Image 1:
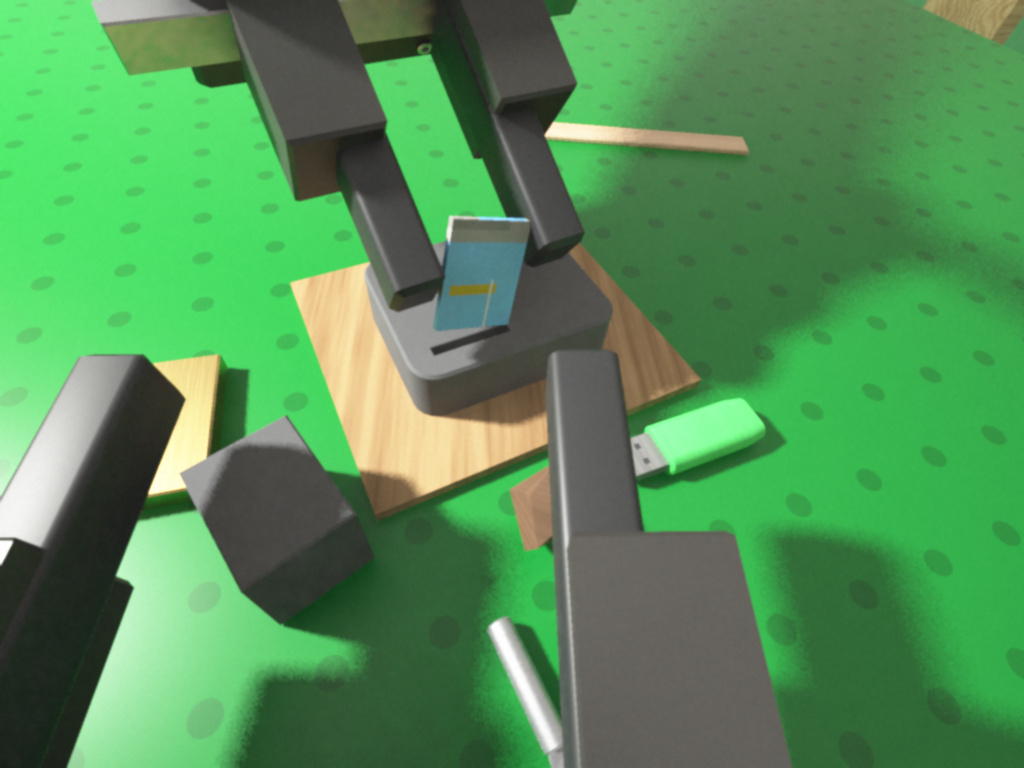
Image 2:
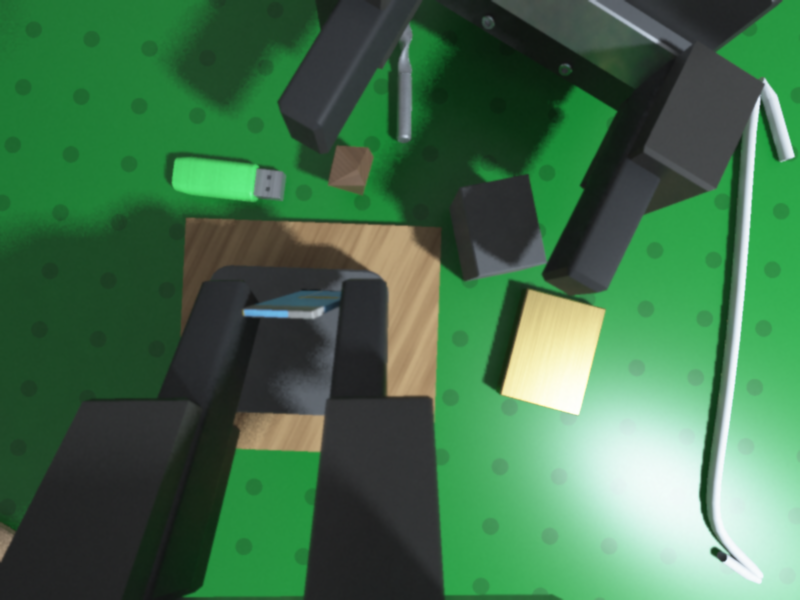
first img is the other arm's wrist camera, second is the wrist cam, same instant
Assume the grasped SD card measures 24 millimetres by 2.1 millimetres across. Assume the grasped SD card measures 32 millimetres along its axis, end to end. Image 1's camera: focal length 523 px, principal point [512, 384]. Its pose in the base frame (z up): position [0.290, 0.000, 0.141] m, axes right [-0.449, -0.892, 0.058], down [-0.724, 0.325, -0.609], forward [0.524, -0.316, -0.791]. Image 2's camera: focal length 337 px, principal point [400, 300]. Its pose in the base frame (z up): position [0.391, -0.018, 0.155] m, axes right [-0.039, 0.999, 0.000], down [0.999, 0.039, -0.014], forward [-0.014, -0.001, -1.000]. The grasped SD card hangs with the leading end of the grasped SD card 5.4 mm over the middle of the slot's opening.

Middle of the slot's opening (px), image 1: [471, 338]
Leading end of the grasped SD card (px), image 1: [471, 326]
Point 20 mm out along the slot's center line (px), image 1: [471, 288]
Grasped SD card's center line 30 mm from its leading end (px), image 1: [491, 226]
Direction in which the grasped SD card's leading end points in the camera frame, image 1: [-0.21, 0.82, 0.54]
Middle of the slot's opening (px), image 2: [333, 294]
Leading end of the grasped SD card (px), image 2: [330, 293]
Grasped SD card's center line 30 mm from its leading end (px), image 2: [280, 312]
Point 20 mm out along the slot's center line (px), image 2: [321, 292]
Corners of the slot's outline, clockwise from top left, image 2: [301, 289], [365, 291], [365, 299], [300, 297]
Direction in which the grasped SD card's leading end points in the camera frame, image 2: [0.29, -0.19, 0.94]
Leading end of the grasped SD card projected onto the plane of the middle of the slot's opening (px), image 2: [333, 294]
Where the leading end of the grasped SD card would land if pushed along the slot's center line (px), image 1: [471, 338]

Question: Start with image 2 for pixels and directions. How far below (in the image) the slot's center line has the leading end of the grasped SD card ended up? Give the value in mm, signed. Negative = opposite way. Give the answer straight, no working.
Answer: 0.0

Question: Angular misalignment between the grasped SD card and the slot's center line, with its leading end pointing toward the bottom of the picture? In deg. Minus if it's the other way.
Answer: -11.8

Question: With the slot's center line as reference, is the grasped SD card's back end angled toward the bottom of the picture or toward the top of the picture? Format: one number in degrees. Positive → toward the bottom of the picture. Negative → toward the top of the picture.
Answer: 11.8

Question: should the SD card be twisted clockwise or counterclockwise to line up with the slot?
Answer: clockwise

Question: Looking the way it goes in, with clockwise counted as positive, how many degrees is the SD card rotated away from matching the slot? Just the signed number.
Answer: -2.7

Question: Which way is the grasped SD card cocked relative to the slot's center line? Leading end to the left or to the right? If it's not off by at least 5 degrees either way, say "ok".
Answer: Right

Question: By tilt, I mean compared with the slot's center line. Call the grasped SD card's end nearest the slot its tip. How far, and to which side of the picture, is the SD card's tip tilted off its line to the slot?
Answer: 17.0° to the right

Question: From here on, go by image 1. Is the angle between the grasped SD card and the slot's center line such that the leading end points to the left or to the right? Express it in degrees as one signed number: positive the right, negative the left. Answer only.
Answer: -9.9

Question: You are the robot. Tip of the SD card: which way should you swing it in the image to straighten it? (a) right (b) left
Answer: a
